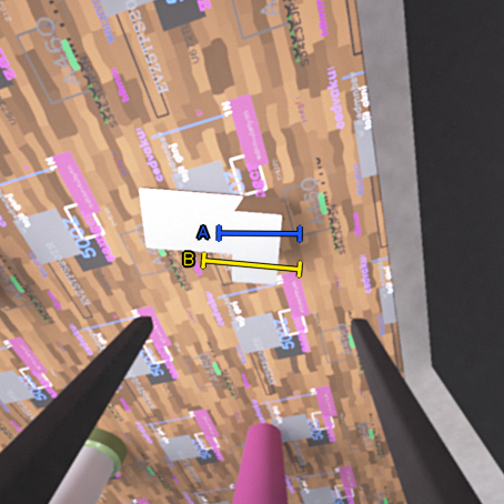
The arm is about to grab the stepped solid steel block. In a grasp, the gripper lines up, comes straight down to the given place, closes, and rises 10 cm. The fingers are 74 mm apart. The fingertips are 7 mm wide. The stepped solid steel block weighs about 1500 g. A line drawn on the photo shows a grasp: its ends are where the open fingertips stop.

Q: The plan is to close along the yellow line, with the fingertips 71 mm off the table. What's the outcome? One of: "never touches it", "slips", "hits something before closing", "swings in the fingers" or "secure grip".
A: never touches it
